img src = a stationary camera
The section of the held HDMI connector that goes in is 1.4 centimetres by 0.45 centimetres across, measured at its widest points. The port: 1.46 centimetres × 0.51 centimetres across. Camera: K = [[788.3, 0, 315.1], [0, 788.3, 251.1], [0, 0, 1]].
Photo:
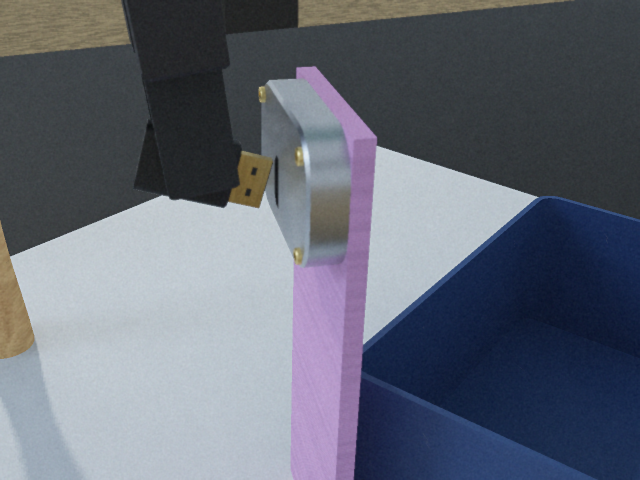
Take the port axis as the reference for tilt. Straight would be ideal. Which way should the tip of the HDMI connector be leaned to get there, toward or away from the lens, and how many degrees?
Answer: Toward the lens, 2°
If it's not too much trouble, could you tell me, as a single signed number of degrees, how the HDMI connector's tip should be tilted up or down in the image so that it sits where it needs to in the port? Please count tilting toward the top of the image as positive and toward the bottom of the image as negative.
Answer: +17°
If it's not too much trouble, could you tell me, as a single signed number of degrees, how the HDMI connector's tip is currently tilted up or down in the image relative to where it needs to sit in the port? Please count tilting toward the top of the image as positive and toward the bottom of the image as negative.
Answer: -17°
